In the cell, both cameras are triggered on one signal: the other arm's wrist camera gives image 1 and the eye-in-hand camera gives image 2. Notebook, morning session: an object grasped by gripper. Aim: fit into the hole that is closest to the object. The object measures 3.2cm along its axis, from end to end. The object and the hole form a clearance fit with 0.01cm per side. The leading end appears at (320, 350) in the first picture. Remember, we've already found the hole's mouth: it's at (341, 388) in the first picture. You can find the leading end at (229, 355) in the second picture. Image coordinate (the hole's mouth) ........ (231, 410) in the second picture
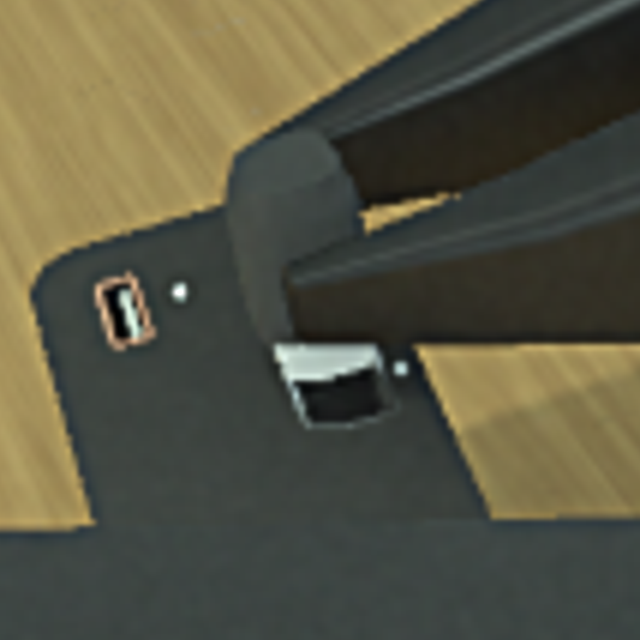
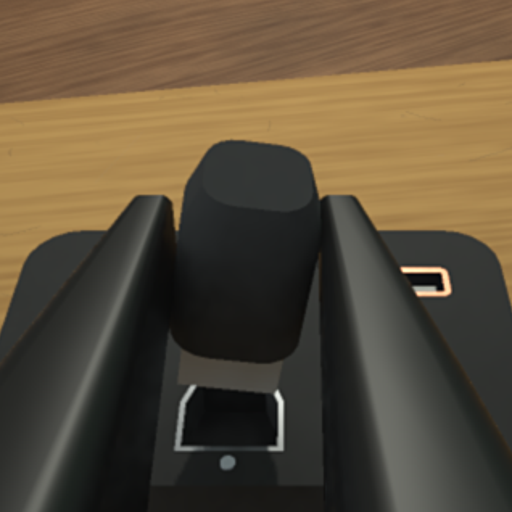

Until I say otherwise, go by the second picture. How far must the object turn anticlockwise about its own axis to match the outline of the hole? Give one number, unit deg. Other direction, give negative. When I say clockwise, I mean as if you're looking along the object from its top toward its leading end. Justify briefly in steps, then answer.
Across its leading end, its midline runs from (181, 350) to (276, 360)
Matched to the hole, that would run from (181, 350) to (276, 360)
So it's rolled about 0°
So: 0

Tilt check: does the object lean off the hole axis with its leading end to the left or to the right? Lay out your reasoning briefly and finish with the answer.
Leading end at (229, 355)
30 mm back along its center line: (256, 187)
If it were straight, that would be at (219, 183)
The difference has a component of 37.1 px to the right
At about 8.36 px/mm, that's 37.1 / 8.36 = 4.4 mm
Its top leans asin(4.4 / 30) = 8° that way, so its leading end points to the left
So: left

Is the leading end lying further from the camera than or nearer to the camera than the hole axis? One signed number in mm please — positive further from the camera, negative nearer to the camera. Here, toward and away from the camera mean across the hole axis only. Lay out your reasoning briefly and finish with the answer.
The second picture: leading end at (229, 355), hole at (231, 410)
The first picture: leading end at (320, 350), hole at (341, 388)
Let g be the gap along the axis, d the offset away from the second picture's camera, and s the offset to the right in the second picture
s ≈ 0.1 mm
In the second picture it looks 7.4 mm out along the axis: 0.63 g + 0.77 d = 7.4
In the first picture it looks 5.8 mm out along the axis: 0.66 g - 0.2 d + 0.72 s = 5.8
Solving: g = 9.3 mm, d = 2.0 mm
So: 2.0

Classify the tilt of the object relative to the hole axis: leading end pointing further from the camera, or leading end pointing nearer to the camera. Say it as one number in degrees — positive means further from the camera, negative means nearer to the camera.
1
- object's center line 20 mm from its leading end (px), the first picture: (298, 235)
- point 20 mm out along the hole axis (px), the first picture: (325, 291)
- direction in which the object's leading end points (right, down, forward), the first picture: [0.08, 0.77, 0.63]
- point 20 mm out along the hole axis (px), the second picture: (225, 310)
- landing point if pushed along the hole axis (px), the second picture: (231, 398)
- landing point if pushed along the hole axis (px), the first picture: (328, 393)

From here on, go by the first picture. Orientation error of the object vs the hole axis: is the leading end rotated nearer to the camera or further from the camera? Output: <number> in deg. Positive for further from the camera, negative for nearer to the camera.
-9

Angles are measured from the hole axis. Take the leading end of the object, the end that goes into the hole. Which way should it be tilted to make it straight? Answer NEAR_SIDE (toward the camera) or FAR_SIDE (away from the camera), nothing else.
FAR_SIDE
